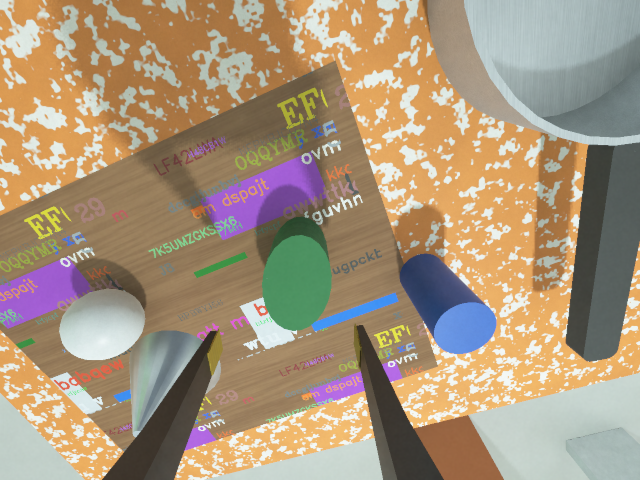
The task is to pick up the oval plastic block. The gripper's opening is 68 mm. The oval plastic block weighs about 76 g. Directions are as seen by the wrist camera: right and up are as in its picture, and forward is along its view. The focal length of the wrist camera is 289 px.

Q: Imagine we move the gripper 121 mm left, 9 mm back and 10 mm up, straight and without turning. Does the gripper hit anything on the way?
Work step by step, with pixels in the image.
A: Path of the gripper's tip: [288, 336] to [36, 321]
Height above the table: 72 mm to 72 mm
Nothing is in the way.
Answer: No.

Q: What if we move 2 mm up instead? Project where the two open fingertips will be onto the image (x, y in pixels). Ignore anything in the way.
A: [220, 335] and [353, 330]

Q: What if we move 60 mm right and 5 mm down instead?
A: [339, 349] and [469, 343]

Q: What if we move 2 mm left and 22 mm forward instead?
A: [230, 326] and [345, 321]

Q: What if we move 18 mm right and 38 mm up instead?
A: [255, 263] and [387, 259]

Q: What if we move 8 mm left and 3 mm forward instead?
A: [208, 337] and [338, 331]

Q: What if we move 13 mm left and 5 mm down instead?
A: [195, 349] and [328, 344]

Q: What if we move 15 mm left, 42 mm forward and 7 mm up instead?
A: [220, 306] and [324, 302]
